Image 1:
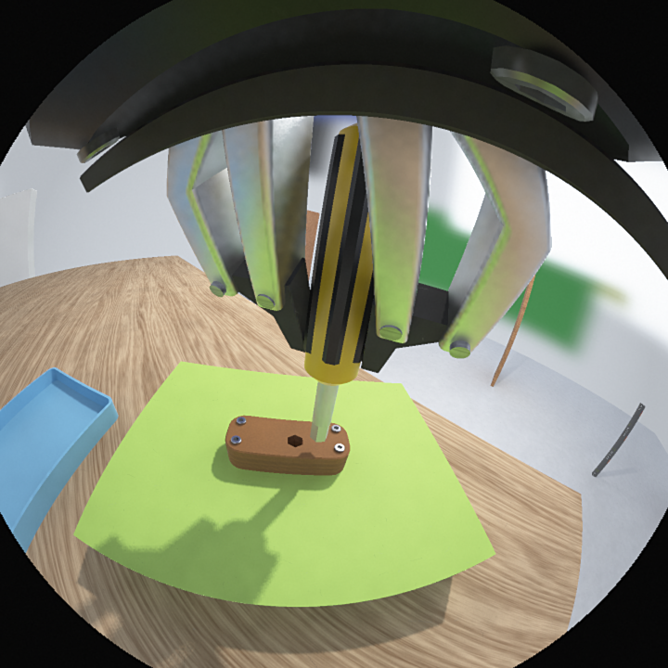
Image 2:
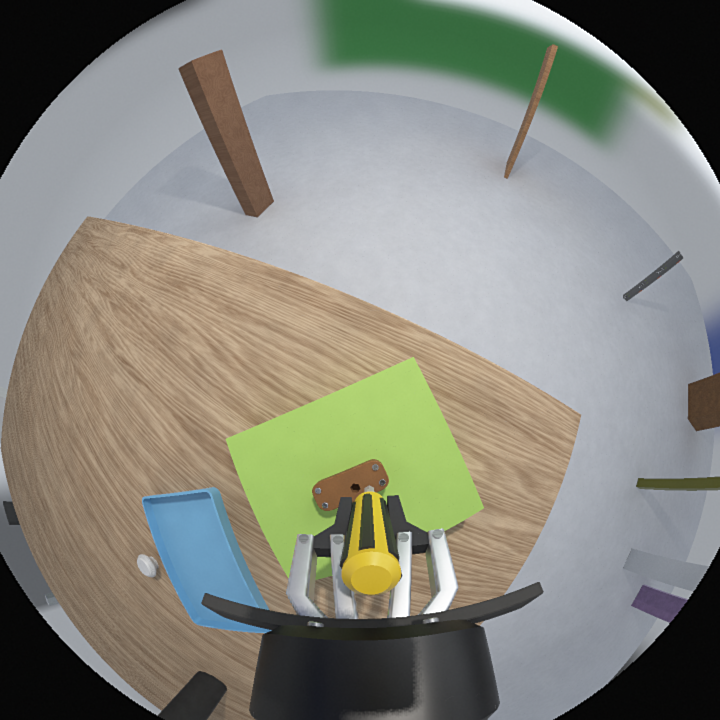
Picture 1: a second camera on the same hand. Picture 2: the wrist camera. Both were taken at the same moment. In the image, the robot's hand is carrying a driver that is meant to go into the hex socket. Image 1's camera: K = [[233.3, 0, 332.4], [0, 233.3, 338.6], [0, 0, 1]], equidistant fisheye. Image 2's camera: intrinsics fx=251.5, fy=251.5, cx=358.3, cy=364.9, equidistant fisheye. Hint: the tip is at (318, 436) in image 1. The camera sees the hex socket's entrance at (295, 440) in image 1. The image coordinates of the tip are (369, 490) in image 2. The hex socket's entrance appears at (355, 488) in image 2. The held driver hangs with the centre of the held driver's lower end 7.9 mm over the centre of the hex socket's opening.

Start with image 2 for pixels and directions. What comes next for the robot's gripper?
Swing the driver's rear end 3° up in the image, pivoting on its tip. Turn it 22° counterclockwise, as seen from its rear end. Move the driver 0.98 cm left. Then guide it straight in.
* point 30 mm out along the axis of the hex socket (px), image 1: (301, 386)
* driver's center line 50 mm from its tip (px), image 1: (339, 322)
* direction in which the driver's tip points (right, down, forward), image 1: [-0.15, 0.89, 0.43]
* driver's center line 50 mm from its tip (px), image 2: (369, 516)
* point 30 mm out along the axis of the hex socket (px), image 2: (352, 498)
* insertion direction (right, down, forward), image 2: [0.04, 0.27, 0.96]
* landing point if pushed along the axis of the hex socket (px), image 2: (369, 487)
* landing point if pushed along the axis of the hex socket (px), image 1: (316, 448)

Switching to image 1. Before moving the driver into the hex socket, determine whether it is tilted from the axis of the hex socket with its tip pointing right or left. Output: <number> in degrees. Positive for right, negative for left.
1

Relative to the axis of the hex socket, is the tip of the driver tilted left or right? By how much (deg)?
right, 1°
